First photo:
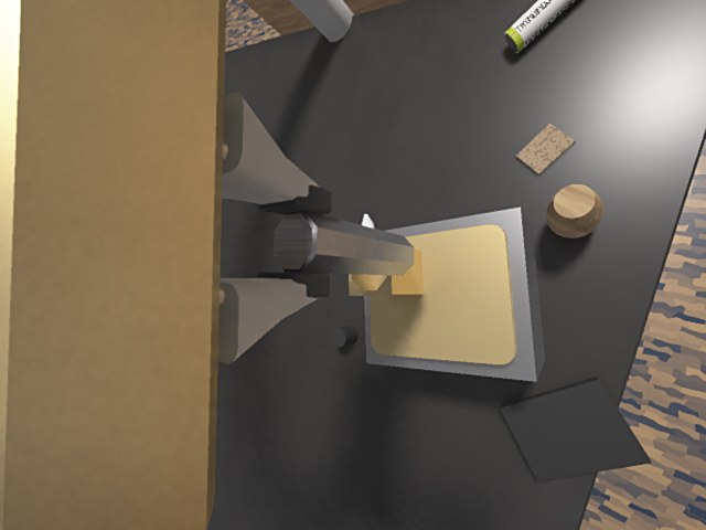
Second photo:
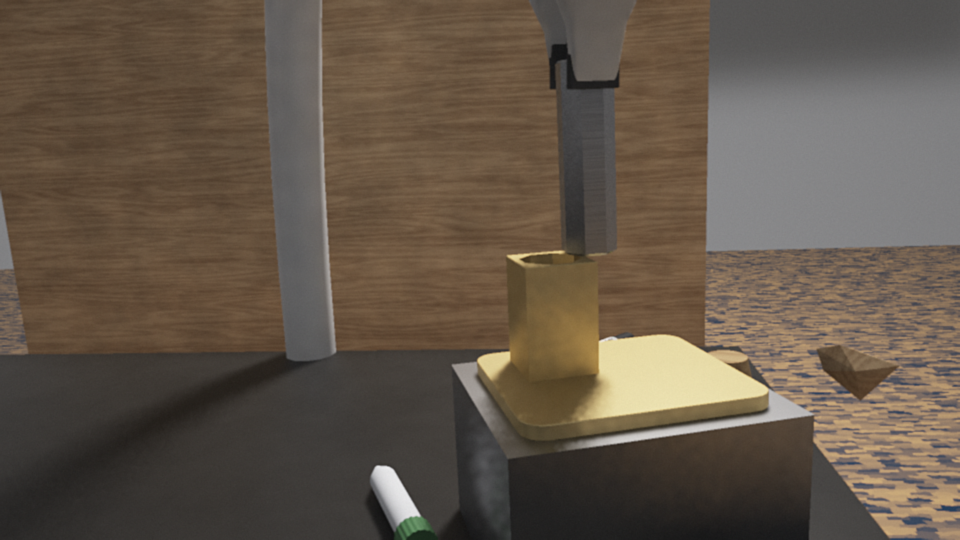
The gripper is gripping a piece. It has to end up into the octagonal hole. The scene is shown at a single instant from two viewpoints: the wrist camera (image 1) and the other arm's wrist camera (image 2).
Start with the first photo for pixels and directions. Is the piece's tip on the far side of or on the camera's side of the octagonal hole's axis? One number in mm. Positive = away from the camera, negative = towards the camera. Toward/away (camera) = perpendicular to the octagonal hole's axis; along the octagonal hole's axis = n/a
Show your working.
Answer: The first photo: leading end at (397,256), octagonal hole at (368,270)
The second photo: leading end at (589,251), octagonal hole at (550,258)
Let g be the gap along the axis, d the offset away from the first photo's camera, and s the offset downward in the first photo
s ≈ -11.4 mm
In the first photo it looks -16.4 mm out along the axis: 0.53 g + 0.84 d + 0.04 s = -16.4
In the second photo it looks 2.9 mm out along the axis: 0.98 g - 0.02 d - 0.18 s = 2.9
Solving: g = 0.5 mm, d = -19.3 mm
=> -19.3

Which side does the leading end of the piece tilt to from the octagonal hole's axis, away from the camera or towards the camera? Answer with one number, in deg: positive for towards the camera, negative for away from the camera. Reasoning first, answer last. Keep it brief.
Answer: If it were straight, the piece would be seen about 28° from end-on
It's seen about 28° from end-on
Its back end leans 28 - 28 = 0°
=> 0

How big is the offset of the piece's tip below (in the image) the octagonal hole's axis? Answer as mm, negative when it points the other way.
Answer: -11.4

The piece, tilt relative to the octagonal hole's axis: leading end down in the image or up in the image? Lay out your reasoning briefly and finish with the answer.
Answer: Leading end at (397,256)
50 mm back along its center line: (347,249)
If it were straight, that would be at (349,246)
The difference has a component of 3.1 px down in the image
At about 2.08 px/mm, that's 3.1 / 2.08 = 1.5 mm
Its back end leans asin(1.5 / 50) = 2° that way, so its leading end points up in the image
=> up
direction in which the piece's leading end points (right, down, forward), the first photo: [0.59, 0.04, 0.81]
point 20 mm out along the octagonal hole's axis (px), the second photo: (548,214)
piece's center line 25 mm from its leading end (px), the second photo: (587,197)
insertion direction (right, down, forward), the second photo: [0.05, 0.98, 0.20]
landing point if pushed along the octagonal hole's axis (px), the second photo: (589,252)
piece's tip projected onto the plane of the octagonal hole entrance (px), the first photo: (397,256)

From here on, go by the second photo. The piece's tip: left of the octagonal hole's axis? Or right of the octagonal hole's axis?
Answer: right

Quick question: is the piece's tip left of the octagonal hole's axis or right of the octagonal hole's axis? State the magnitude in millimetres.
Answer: 17.8 mm right
